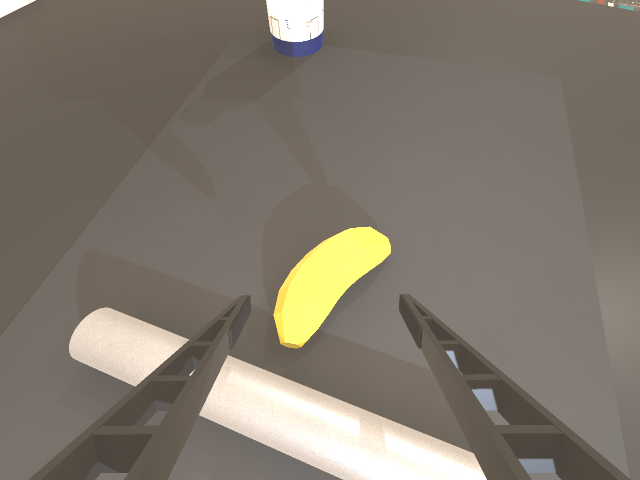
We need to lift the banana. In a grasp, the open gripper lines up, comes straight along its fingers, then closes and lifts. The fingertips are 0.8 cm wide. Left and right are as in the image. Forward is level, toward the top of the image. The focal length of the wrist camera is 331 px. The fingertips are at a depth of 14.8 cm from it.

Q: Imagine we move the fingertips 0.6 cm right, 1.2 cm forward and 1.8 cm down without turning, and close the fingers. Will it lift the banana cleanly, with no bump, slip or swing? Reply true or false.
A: false
